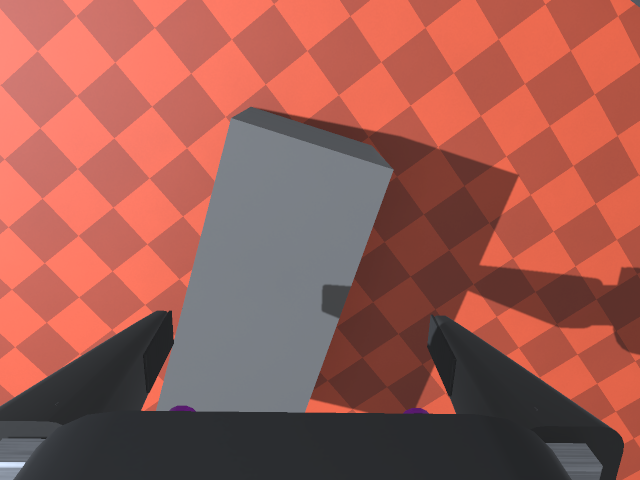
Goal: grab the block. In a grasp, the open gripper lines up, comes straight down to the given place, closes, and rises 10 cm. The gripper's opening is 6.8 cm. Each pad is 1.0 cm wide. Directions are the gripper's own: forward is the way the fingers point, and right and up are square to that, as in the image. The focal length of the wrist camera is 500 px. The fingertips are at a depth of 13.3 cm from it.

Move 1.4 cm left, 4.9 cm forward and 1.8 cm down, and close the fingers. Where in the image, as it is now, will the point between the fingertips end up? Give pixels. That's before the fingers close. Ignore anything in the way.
(265, 308)

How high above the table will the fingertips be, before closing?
4.6 cm

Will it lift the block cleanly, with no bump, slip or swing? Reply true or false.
true
